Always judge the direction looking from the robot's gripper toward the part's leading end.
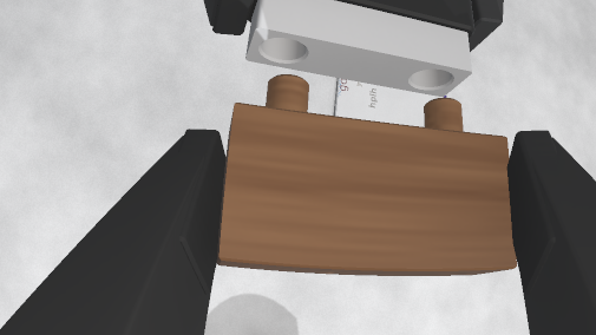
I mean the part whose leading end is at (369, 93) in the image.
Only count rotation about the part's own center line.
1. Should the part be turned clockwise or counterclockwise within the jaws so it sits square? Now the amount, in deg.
counterclockwise, 18°
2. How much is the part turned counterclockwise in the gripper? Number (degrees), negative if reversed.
-18
